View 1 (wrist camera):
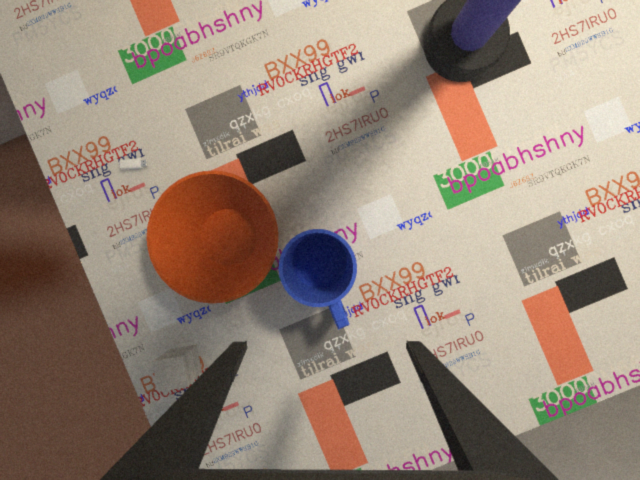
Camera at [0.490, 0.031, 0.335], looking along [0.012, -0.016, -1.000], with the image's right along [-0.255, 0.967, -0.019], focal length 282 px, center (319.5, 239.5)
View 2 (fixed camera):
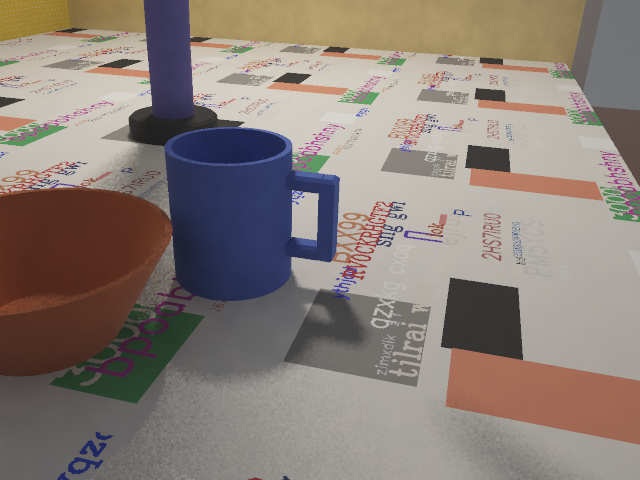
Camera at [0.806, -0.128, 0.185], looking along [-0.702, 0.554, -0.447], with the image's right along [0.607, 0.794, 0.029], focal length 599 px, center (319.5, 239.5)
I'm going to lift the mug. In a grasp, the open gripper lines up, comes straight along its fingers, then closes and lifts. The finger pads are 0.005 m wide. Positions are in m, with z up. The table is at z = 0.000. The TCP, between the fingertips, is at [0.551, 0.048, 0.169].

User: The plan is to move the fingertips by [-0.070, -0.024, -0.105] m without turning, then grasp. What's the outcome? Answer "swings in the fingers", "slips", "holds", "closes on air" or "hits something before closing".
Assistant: slips

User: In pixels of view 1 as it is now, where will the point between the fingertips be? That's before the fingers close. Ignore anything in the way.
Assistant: [320, 226]

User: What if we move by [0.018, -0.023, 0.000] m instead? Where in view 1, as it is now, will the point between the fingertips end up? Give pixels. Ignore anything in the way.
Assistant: [281, 364]

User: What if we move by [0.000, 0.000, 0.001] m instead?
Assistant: [326, 344]

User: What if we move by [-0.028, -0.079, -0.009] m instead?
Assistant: [215, 263]

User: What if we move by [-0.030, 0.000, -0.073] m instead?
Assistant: [334, 277]
